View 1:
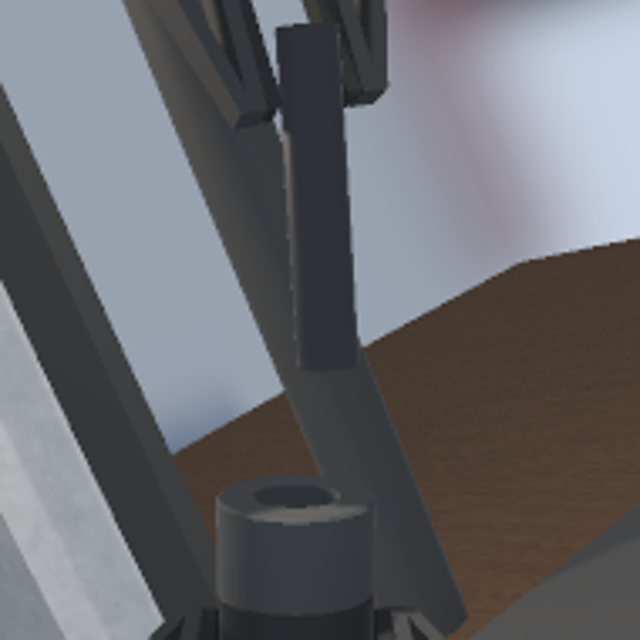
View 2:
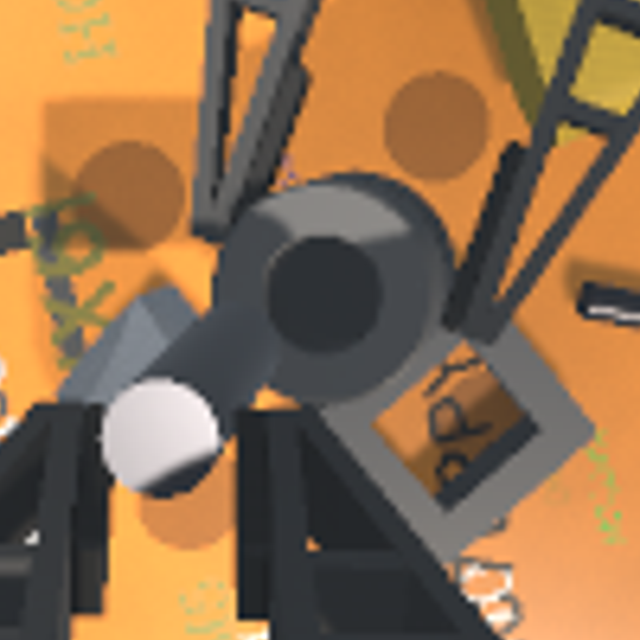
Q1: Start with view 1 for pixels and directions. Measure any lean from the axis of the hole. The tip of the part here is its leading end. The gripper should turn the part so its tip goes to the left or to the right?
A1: So the tip goes to the left.
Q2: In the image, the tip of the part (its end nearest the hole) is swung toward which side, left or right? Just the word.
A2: right
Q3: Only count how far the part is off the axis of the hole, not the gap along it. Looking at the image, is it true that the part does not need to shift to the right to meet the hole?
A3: Yes
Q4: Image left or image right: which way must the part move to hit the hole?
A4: Image left
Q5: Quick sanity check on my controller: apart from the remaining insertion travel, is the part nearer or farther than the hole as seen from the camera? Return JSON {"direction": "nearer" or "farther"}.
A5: {"direction": "farther"}
